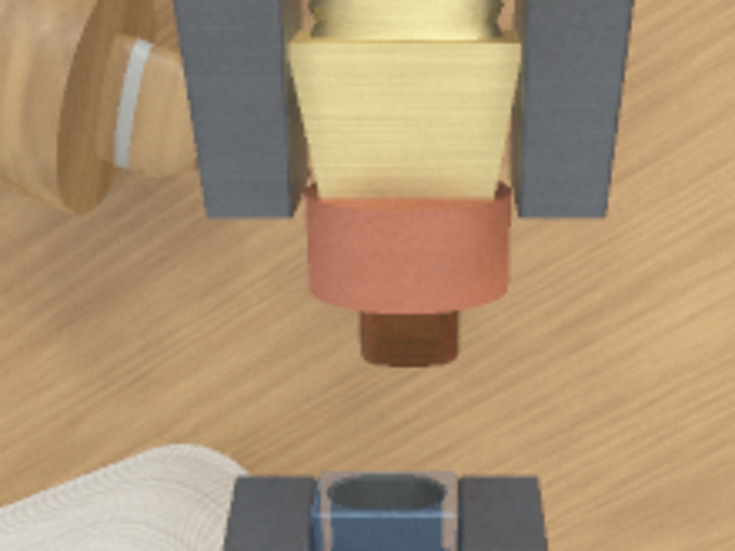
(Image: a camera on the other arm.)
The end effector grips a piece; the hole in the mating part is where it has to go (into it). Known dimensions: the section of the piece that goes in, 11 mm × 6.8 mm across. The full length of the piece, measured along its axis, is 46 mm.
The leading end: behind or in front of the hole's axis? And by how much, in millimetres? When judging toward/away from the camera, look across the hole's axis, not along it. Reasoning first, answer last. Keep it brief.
Leading end at [409, 356], hole at [386, 491]
Gap along the axis ≈ 9.7 mm
Pushed straight in, it lands at [410, 436]
Its miss has a component of 54.6 px away from the viewer
Scale that way ≈ 3.76 px/mm
Offset = 54.6 / 3.76 = 14.5 mm
Answer: behind, 14.5 mm

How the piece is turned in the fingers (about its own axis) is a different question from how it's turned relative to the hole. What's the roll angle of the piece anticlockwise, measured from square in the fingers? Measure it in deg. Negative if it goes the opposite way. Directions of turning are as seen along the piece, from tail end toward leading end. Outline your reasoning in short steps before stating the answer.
Across its leading end, its midline runs from [363, 356] to [455, 356]
Square in the fingers, that would run from [363, 356] to [455, 356]
So it's rolled about 0°
Answer: 0

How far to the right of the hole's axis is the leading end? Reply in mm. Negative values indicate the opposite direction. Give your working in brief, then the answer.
Leading end at [409, 356], hole at [386, 491]
Gap along the axis ≈ 9.7 mm
Pushed straight in, it lands at [410, 436]
Its miss has a component of 24.8 px to the right
Scale that way ≈ 9.04 px/mm
Offset = 24.8 / 9.04 = 2.7 mm
Answer: 2.7
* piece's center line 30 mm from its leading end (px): [406, 71]
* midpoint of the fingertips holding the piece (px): [408, 195]
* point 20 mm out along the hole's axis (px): [382, 307]
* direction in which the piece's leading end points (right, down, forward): [0.00, 0.87, 0.49]
